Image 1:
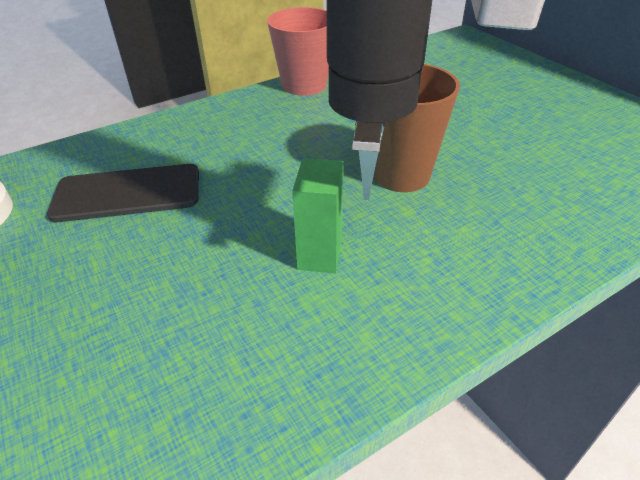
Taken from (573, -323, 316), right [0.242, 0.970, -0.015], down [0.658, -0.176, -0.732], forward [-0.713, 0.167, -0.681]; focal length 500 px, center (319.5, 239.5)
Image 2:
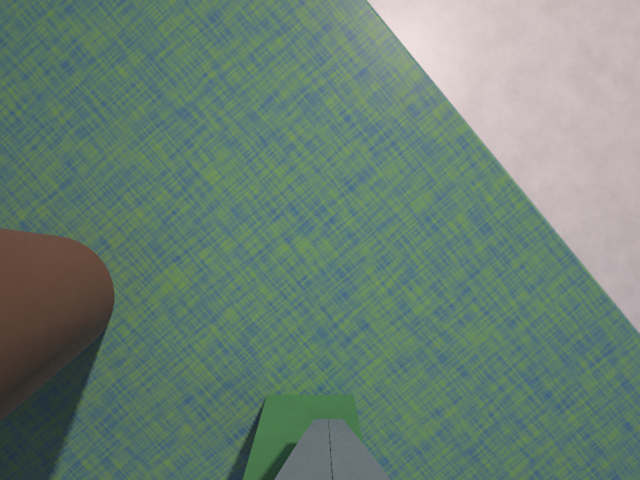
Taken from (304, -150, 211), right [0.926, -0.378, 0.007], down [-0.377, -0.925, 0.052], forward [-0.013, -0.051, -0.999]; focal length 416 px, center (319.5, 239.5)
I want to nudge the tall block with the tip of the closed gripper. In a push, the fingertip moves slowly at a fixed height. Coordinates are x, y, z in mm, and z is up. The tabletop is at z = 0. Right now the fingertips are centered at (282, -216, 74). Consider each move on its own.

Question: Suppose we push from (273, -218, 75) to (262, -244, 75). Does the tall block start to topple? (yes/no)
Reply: yes

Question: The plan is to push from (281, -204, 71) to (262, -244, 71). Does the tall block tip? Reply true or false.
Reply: true

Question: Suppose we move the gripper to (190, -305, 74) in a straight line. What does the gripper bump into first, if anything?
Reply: The tall block
